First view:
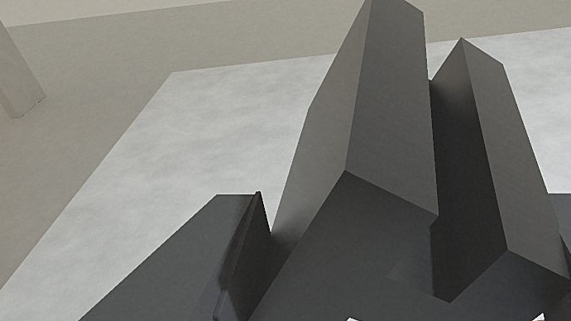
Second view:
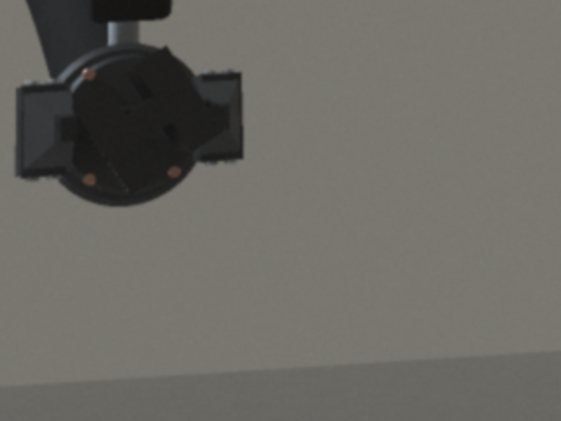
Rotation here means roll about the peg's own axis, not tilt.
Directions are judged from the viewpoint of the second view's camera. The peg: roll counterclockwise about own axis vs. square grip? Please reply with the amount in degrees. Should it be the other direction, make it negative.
31

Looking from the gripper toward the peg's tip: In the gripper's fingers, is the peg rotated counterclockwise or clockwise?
clockwise

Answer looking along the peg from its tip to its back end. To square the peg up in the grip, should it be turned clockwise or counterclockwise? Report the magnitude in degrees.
clockwise, 31°
